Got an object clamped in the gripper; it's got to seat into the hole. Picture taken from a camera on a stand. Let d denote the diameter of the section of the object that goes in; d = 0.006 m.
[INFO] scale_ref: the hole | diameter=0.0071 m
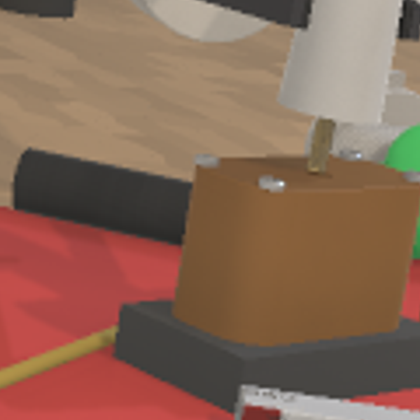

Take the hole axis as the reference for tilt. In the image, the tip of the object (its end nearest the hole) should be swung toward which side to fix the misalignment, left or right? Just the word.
right
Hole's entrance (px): (319, 173)
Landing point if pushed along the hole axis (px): (315, 171)
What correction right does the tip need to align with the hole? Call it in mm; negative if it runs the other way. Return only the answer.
+1.2
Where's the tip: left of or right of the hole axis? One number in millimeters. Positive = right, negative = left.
-1.2
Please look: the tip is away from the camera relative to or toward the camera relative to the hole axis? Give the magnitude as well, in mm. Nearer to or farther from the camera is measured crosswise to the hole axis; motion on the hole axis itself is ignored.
Hard to tell from this view: probably between 4.0 mm toward and 18.0 mm away. A closer look or another angle would help.
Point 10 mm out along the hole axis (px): (325, 139)
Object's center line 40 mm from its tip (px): (346, 32)
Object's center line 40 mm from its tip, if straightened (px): (339, 31)
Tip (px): (315, 170)
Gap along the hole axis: 0.3 mm
